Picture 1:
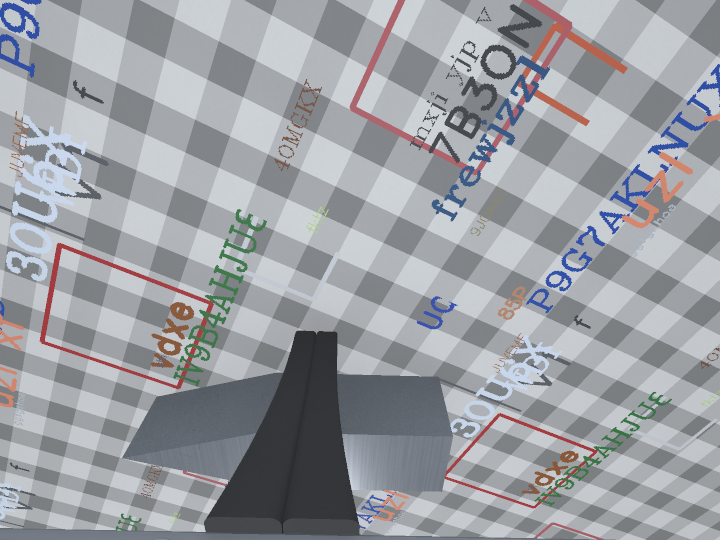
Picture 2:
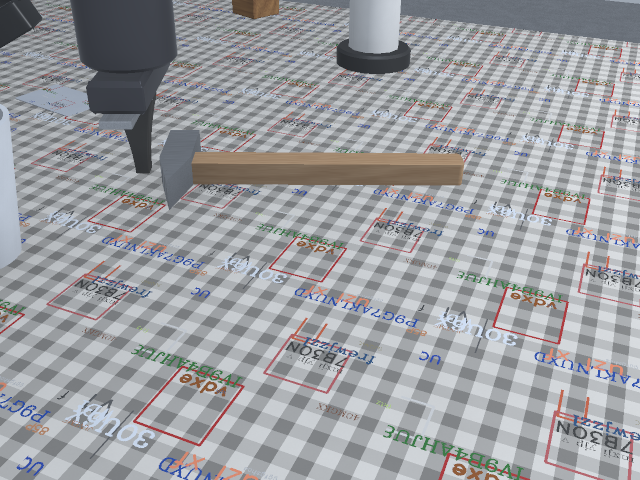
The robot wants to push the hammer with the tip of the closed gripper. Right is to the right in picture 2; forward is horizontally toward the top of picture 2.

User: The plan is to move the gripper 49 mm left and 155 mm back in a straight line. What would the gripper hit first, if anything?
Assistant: The cup
